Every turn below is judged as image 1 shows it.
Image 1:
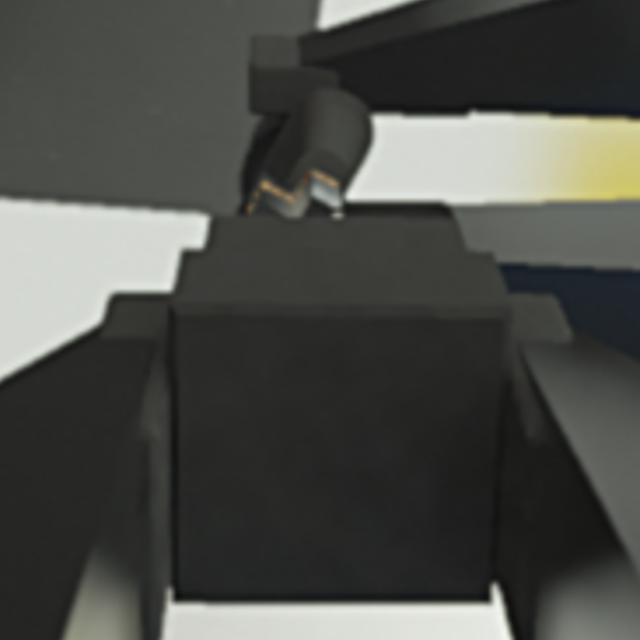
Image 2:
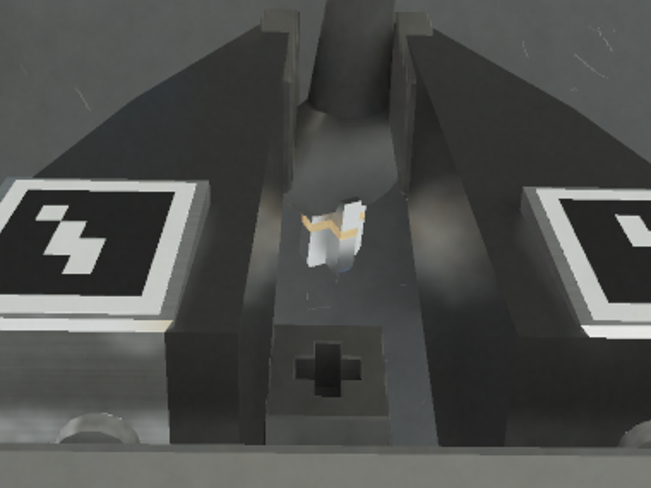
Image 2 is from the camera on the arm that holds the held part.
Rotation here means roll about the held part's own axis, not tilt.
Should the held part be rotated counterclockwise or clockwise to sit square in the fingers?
Counterclockwise
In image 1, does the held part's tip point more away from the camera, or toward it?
Toward
